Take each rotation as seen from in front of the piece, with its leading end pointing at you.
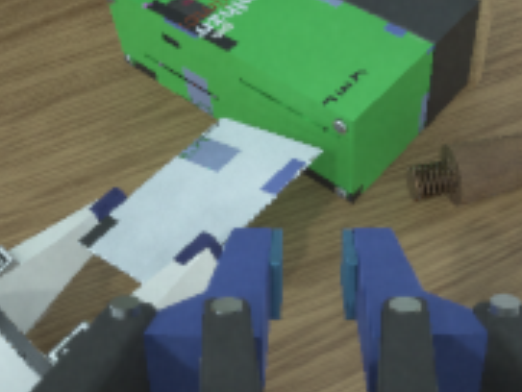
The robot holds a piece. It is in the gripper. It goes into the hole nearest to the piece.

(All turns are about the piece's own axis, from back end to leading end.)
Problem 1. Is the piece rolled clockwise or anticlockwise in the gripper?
Anticlockwise
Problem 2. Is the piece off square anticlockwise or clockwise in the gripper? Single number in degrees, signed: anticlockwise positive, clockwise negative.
+8
